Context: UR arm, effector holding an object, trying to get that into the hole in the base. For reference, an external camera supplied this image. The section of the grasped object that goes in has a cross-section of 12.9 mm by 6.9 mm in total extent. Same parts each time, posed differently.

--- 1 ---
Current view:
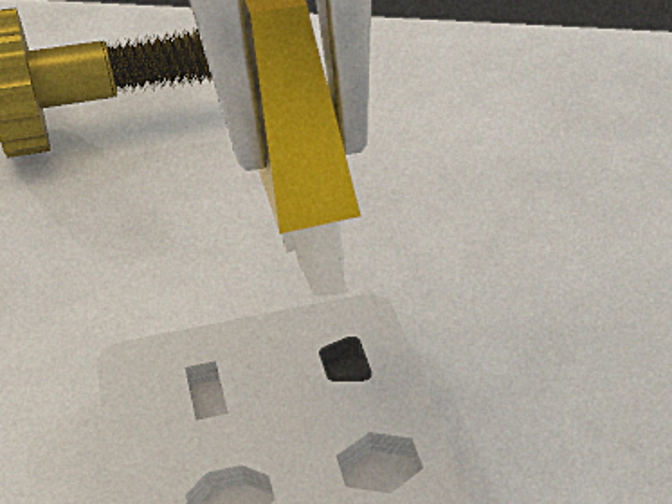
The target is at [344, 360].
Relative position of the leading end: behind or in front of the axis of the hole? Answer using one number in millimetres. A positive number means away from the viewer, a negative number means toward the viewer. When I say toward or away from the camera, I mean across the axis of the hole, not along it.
-1

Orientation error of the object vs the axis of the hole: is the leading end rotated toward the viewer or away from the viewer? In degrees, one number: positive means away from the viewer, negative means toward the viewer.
-1

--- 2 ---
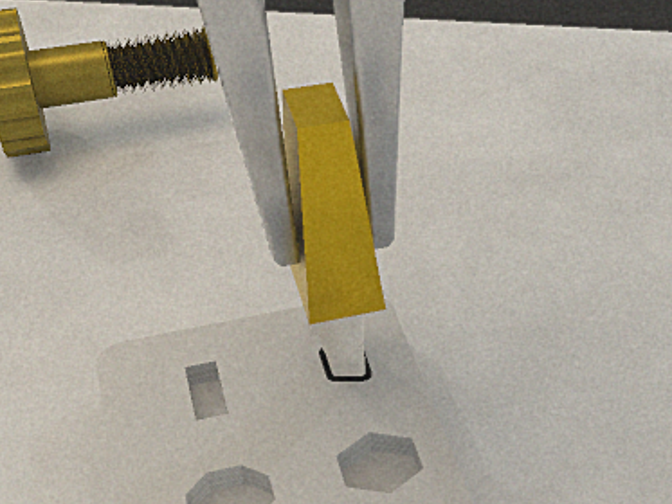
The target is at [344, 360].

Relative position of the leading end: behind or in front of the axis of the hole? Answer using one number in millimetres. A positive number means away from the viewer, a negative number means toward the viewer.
0

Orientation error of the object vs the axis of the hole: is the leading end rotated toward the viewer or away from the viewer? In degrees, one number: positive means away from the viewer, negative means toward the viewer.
0

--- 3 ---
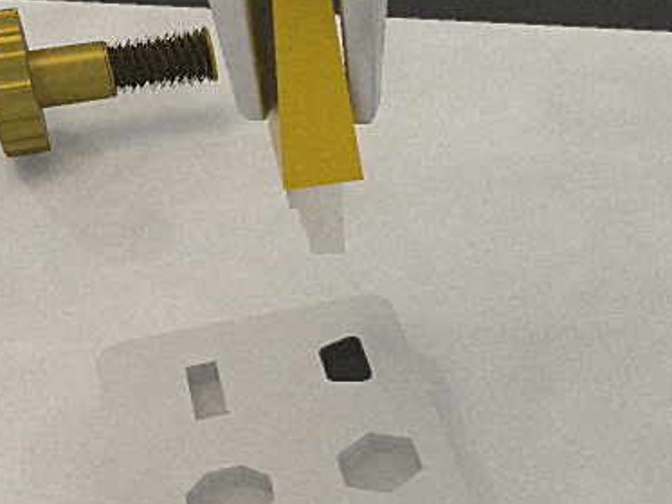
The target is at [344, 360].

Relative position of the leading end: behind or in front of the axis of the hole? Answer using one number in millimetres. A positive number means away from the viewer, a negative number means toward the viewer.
11

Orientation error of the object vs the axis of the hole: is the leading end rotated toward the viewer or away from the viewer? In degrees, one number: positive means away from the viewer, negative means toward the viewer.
0

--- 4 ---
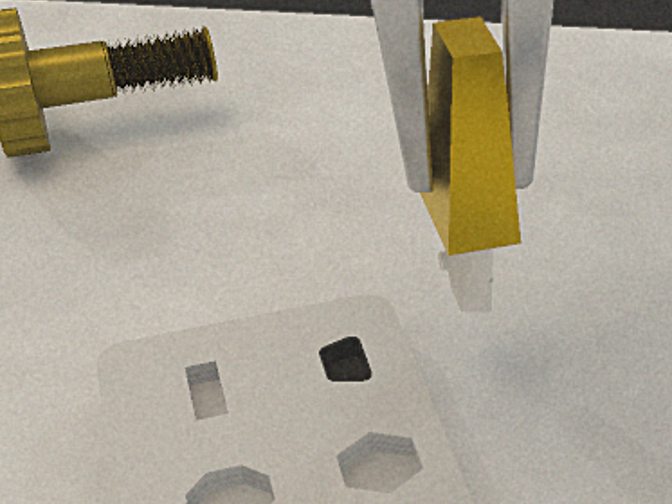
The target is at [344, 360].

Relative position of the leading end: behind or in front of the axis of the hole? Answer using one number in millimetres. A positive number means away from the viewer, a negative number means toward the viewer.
9

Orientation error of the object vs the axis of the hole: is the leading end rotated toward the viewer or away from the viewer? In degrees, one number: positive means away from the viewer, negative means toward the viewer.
0

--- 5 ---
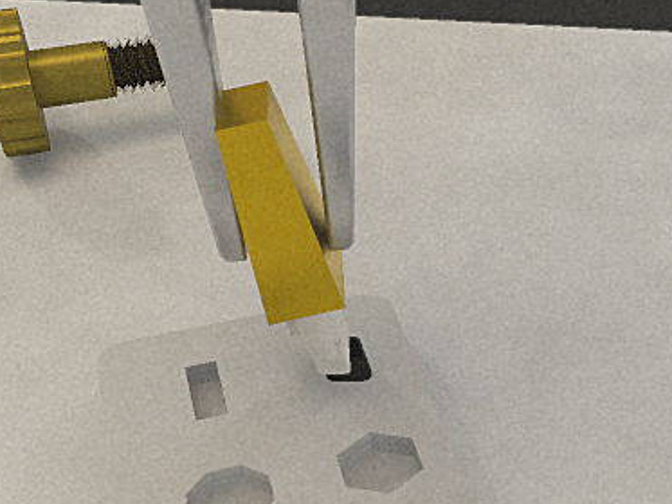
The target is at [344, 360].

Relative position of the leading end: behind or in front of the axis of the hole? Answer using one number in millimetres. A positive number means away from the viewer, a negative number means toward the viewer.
-1

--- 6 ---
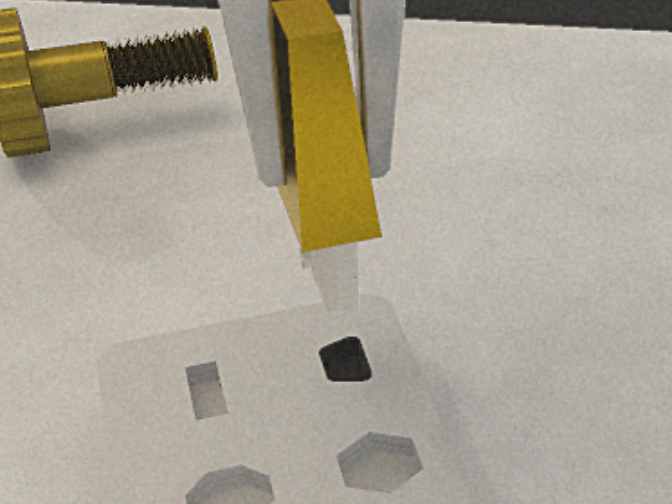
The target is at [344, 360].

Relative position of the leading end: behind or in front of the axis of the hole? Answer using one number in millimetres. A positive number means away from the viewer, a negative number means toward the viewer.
0

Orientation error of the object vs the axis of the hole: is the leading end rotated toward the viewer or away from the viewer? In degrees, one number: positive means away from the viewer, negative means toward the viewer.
0

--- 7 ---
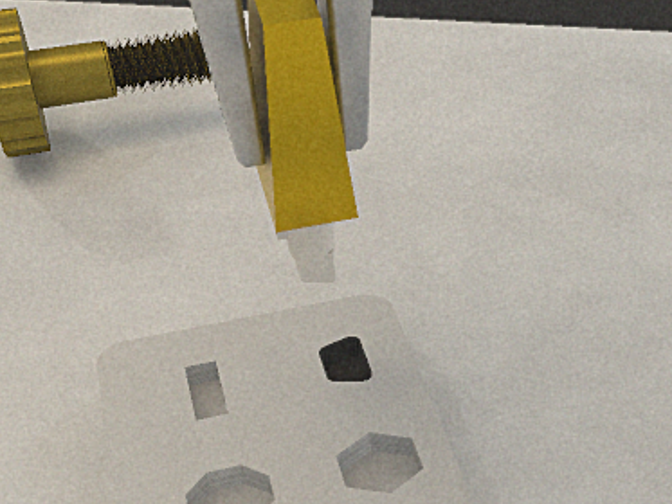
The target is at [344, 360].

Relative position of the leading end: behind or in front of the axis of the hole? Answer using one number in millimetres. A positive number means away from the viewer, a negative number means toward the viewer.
1

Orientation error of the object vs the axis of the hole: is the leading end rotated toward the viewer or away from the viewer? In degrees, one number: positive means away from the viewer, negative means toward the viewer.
7

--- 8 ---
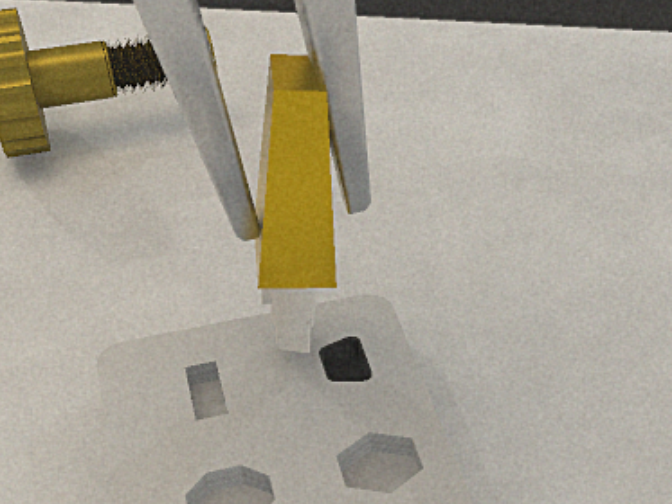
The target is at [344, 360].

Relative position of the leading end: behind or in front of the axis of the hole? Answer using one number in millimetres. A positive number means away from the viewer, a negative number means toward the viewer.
7

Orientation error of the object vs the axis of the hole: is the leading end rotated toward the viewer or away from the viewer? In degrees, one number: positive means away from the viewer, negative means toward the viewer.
-1
